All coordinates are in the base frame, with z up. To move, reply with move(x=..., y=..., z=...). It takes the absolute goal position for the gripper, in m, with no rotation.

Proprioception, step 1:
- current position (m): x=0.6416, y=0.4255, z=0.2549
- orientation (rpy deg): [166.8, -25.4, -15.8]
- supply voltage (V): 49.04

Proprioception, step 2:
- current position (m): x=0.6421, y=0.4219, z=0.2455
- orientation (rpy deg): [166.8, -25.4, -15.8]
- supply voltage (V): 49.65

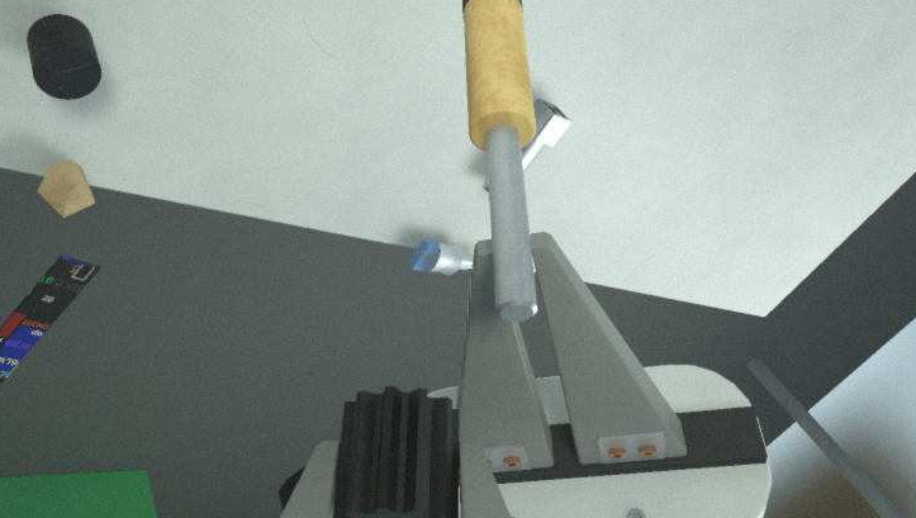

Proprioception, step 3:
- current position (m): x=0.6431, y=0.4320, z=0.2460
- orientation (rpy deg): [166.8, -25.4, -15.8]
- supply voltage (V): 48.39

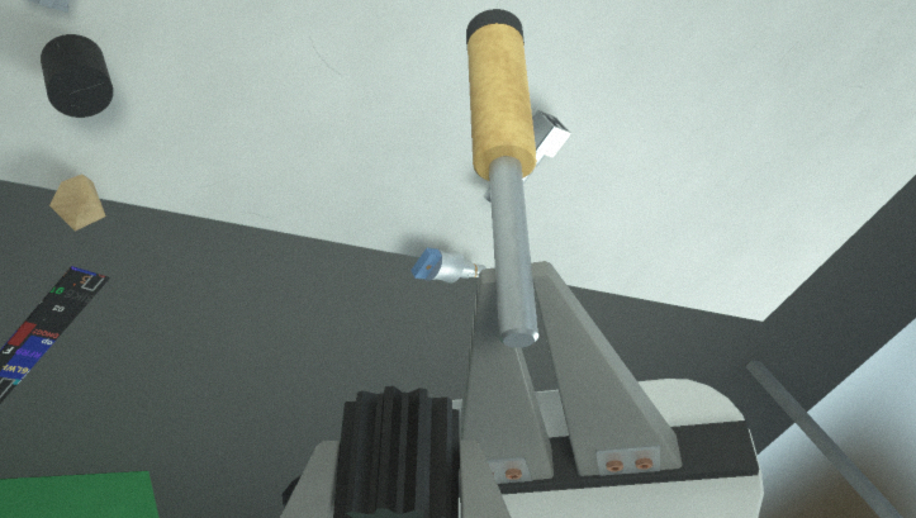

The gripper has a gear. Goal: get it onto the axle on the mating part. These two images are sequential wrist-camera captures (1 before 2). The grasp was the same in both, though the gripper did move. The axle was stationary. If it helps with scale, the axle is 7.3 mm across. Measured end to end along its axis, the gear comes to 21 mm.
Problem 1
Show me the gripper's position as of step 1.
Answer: x=0.6416, y=0.4255, z=0.2549
